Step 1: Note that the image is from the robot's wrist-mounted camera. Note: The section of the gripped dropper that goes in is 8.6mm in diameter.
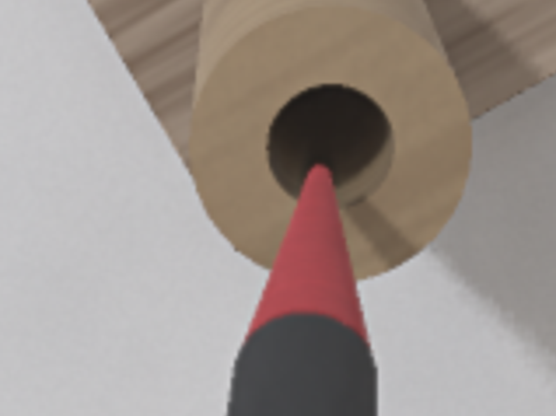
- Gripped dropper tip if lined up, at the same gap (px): (331, 155)
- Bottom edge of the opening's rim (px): (329, 210)
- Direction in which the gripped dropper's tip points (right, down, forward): [0.05, -0.39, 0.92]
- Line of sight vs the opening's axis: 12°
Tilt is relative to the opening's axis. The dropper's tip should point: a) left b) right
a
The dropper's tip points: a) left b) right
b
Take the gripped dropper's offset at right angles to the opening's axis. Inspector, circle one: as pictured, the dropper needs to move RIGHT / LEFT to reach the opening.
Right
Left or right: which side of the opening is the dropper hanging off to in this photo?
left
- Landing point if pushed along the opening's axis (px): (318, 169)
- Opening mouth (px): (330, 147)
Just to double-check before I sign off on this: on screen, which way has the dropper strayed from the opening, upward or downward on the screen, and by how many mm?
Downward, 1.7 mm
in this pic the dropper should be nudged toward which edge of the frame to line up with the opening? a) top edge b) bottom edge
a
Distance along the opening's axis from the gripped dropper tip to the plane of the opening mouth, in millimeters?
Can't tell exactly when looking along the axis: about 0 to 14 mm. A look from the side would settle it.
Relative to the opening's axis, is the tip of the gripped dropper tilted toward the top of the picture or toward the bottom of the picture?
Up
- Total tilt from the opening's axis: 5°
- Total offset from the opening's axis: 1.9 mm
